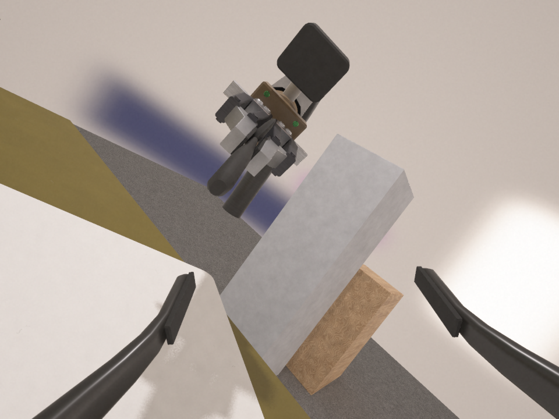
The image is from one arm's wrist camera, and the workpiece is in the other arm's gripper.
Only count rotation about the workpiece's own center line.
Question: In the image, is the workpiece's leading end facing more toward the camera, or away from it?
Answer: toward
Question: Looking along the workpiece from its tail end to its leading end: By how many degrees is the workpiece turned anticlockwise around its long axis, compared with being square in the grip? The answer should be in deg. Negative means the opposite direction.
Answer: +5
